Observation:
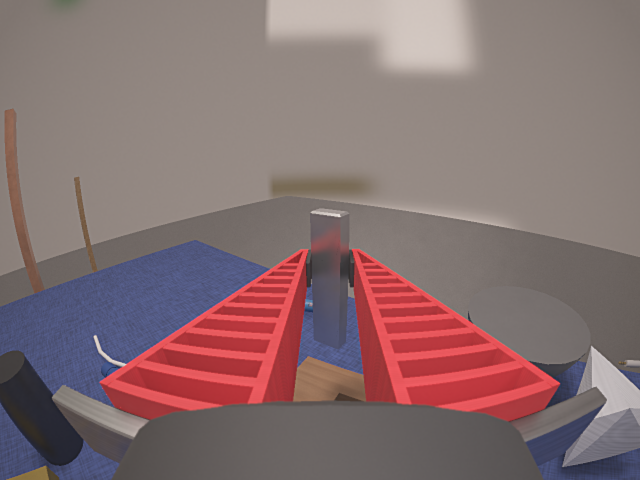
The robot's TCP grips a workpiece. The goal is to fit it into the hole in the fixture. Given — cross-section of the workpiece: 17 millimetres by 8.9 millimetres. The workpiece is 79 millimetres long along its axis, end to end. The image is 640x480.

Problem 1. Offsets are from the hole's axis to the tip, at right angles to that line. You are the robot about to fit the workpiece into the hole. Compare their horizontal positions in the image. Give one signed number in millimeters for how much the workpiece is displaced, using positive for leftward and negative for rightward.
+13.0 mm
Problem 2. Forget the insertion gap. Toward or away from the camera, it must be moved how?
Toward the camera
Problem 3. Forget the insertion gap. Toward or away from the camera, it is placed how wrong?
Too far away from the camera
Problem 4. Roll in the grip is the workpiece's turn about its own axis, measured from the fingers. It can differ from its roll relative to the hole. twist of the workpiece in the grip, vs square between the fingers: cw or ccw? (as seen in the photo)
cw
